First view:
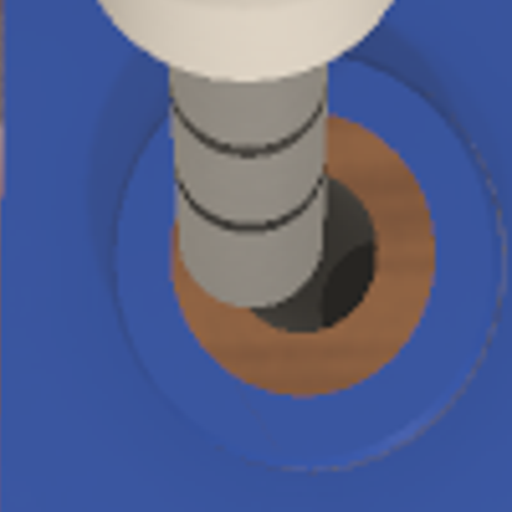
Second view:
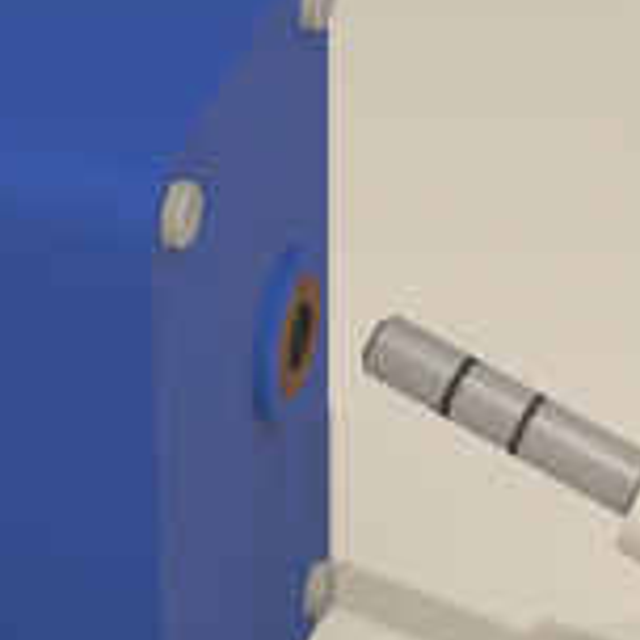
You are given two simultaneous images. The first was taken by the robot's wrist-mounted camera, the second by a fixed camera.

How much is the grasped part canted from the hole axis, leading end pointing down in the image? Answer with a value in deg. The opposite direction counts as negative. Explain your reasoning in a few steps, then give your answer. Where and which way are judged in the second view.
Leading end at (373, 339)
20 mm back along its center line: (556, 440)
If it were straight, that would be at (577, 377)
The difference has a component of 66.5 px down in the image
At about 10.65 px/mm, that's 66.5 / 10.65 = 6.2 mm
Its rear end leans asin(6.2 / 20) = 18° that way, so its leading end points up in the image
Final answer: -18

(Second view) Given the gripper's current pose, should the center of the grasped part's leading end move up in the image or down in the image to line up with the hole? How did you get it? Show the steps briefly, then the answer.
Leading end at (373, 339), hole at (299, 336)
Gap along the axis ≈ 7.0 mm
Pushed straight in, it lands at (303, 326)
Its miss has a component of 10.2 px up in the image
Scale that way ≈ 10.47 px/mm
Offset = 10.2 / 10.47 = 1.0 mm
Final answer: down

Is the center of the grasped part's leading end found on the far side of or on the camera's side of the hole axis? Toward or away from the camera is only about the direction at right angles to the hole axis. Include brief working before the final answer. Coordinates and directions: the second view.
Leading end at (373, 339), hole at (299, 336)
Gap along the axis ≈ 7.0 mm
Pushed straight in, it lands at (303, 326)
Its miss has a component of 2.2 px away from the camera
Scale that way ≈ 2.72 px/mm
Offset = 2.2 / 2.72 = 0.8 mm
Final answer: far side

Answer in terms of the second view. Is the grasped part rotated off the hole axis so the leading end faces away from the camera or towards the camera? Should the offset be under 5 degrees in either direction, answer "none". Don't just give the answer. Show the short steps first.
If it were straight, the grasped part would be seen about 76° from end-on
It's seen about 78° from end-on
Its rear end leans 78 - 76 = 2° away from the camera, so its leading end points towards the camera
Final answer: none
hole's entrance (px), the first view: (302, 251)
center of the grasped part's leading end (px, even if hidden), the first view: (251, 243)
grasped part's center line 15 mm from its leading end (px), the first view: (248, 96)
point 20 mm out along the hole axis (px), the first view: (227, 199)
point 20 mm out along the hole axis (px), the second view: (501, 373)
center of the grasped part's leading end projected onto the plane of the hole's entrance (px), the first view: (276, 259)
